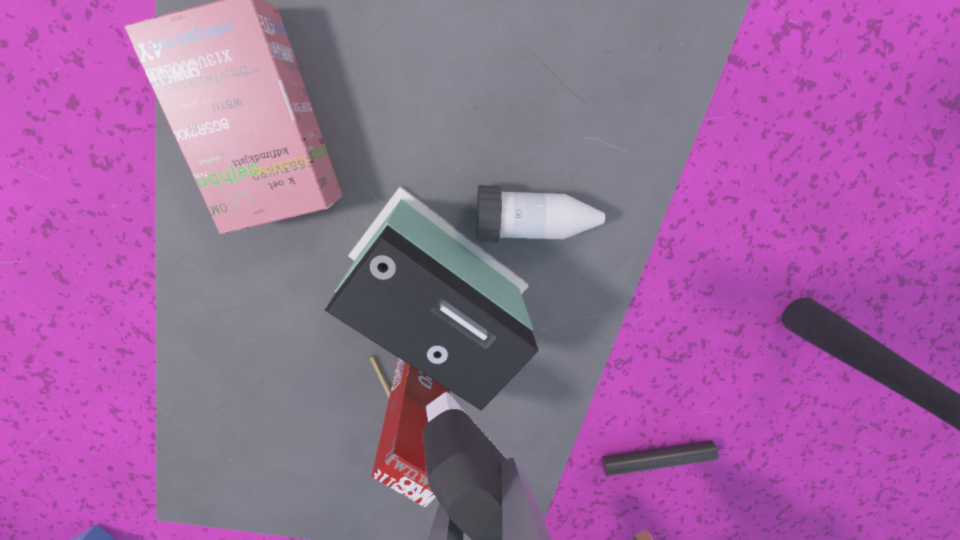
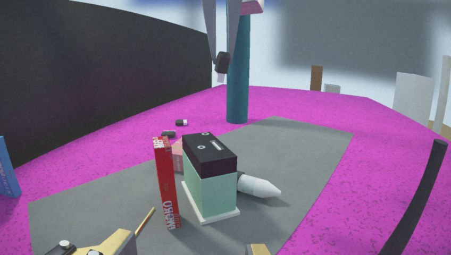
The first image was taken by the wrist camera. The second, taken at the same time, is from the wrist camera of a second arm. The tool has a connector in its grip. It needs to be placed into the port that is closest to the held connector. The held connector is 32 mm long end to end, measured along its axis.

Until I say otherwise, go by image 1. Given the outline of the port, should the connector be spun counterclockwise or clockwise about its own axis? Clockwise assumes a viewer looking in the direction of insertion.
counterclockwise
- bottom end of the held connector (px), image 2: (218, 80)
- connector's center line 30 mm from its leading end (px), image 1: (493, 525)
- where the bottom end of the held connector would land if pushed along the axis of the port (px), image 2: (218, 143)
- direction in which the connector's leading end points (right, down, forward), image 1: [-0.20, -0.30, 0.93]
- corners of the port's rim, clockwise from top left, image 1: (441, 297), (497, 337), (486, 349), (430, 310)
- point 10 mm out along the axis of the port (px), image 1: (464, 335)
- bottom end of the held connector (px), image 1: (468, 434)

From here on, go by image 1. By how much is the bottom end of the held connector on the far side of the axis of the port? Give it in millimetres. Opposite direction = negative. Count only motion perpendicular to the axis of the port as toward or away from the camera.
-4
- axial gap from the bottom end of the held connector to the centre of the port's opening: 73 mm
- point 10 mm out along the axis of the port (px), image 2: (216, 136)
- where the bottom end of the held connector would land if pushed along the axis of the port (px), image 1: (464, 315)
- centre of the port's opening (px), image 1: (464, 324)
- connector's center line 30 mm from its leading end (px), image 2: (223, 53)
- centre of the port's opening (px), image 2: (216, 144)

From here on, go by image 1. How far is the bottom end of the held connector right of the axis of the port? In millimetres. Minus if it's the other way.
0

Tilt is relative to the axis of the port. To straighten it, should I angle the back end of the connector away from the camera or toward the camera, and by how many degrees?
Away from the camera, 3 degrees

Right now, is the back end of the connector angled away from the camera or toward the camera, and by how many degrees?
Toward the camera, 3 degrees
